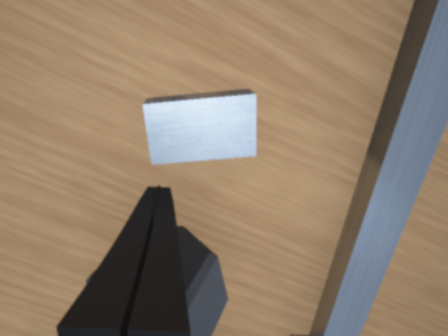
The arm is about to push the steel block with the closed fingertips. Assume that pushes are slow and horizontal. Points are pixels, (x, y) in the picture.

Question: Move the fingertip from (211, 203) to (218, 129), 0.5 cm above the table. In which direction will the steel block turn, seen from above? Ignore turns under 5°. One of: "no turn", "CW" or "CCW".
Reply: CCW

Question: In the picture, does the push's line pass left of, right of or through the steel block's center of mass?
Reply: Right of it

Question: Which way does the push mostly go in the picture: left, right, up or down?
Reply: up
